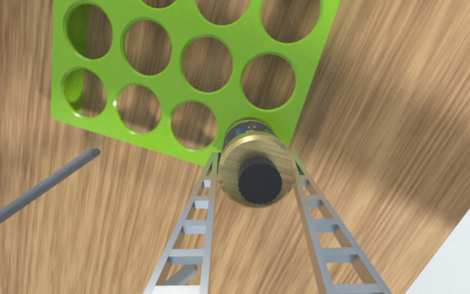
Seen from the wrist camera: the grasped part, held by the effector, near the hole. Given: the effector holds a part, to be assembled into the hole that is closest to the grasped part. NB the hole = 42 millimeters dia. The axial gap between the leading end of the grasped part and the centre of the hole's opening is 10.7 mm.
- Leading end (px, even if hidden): [249, 145]
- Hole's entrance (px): [250, 143]
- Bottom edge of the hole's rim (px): [249, 167]
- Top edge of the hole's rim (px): [250, 118]
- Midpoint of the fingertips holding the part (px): [252, 155]
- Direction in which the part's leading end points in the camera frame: [-0.01, -0.25, 0.97]
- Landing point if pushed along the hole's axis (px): [250, 142]
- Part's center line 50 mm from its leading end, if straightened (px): [242, 165]
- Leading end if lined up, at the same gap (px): [249, 146]

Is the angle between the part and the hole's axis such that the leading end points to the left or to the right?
Left

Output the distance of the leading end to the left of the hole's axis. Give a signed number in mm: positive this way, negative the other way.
0
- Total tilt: 8°
